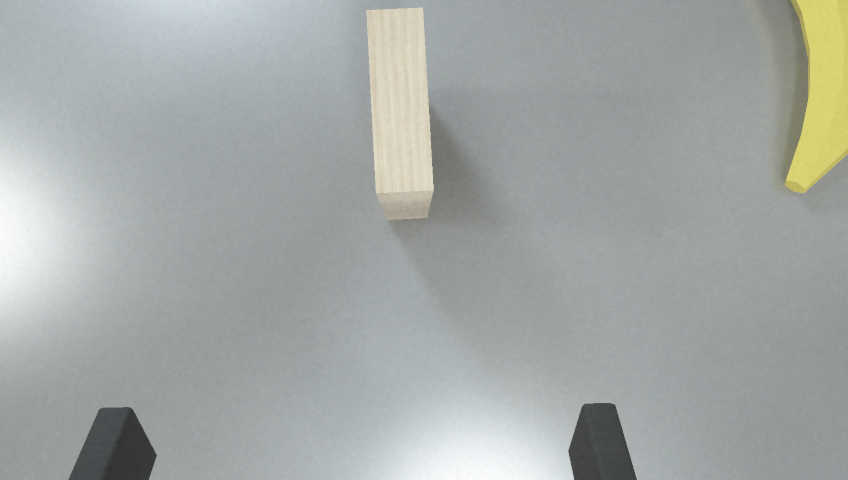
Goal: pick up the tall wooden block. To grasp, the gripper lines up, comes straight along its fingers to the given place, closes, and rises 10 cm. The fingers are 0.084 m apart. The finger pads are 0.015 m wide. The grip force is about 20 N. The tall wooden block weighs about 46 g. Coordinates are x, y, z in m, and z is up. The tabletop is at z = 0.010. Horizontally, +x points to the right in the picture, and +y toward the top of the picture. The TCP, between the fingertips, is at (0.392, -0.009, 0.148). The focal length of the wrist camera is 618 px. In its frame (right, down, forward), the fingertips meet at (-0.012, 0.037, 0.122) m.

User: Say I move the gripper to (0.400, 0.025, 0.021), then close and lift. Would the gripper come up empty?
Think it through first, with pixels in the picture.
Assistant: Open fingertips: (304, 268) and (511, 267)
Their height above the table: 0.011 m
Way in: clear.
Between the pads: nothing. They close 0.022 m to the side of it.
Answer: Yes

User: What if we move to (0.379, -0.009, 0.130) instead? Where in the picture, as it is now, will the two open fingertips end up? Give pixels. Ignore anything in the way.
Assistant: (124, 412) and (499, 409)

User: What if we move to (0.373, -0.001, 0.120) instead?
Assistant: (116, 369) and (465, 367)
